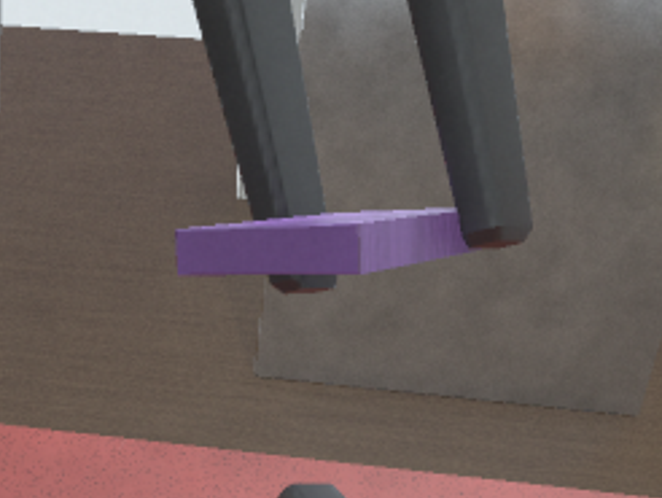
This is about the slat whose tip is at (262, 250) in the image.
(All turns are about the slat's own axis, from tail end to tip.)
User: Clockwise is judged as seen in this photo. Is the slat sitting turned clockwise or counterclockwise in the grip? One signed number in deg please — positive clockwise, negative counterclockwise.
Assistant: 13
